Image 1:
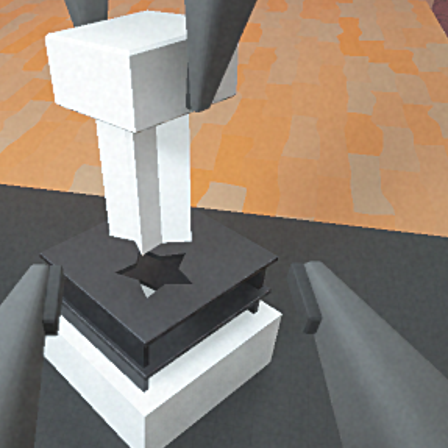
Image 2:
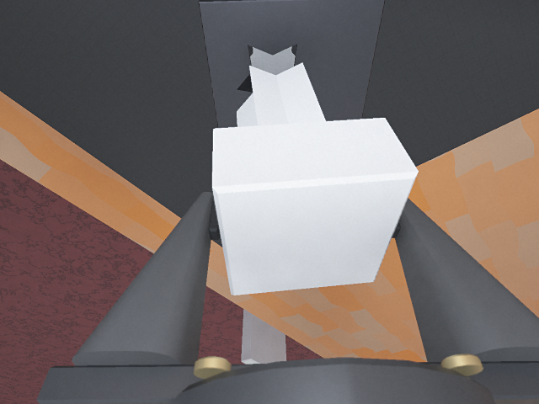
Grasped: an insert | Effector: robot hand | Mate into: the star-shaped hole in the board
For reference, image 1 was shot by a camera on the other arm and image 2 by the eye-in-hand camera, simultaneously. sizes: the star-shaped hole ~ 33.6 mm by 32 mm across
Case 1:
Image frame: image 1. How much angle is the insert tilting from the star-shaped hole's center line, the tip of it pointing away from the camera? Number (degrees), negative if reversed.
-4
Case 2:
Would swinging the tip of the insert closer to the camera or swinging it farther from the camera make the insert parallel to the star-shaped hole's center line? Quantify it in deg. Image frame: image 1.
Farther, 4 deg
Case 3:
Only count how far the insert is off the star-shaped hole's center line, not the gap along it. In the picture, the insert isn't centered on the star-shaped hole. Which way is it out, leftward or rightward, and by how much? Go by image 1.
Leftward, 1.4 mm
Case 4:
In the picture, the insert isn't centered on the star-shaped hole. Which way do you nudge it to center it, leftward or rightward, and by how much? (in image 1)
Rightward, 1.4 mm
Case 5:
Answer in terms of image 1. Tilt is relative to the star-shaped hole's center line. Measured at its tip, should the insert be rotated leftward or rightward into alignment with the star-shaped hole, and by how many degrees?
Leftward, 4°
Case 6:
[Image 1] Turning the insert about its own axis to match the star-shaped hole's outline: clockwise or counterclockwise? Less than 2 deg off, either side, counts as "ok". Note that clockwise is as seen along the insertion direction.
ok
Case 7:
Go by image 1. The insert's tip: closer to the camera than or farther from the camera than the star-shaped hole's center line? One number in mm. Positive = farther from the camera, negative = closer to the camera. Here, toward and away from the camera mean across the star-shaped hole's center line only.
-0.2
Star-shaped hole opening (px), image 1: [155, 270]
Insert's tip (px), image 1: [152, 231]
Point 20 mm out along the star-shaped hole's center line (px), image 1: [156, 231]
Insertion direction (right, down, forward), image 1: [0.02, 0.76, 0.65]
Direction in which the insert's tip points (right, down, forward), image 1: [0.08, 0.80, 0.59]
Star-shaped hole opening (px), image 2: [273, 77]
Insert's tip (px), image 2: [275, 97]
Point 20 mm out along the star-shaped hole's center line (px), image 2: [273, 100]
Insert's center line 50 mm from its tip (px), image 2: [295, 181]
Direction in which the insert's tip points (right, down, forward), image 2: [-0.10, -0.71, 0.69]
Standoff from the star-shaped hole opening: 20.3 mm
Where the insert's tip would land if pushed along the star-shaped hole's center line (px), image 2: [274, 74]
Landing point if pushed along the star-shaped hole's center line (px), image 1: [152, 270]
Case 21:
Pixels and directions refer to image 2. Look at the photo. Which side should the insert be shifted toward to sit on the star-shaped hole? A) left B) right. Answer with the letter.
A
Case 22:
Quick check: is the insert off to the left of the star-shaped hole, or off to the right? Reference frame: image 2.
It's off to the right.
